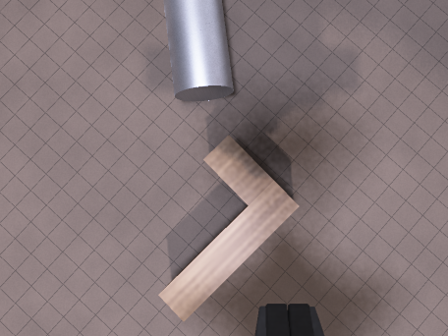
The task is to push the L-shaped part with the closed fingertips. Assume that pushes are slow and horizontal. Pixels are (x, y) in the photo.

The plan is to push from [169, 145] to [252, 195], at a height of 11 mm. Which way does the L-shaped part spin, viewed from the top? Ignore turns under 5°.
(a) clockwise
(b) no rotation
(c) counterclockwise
a
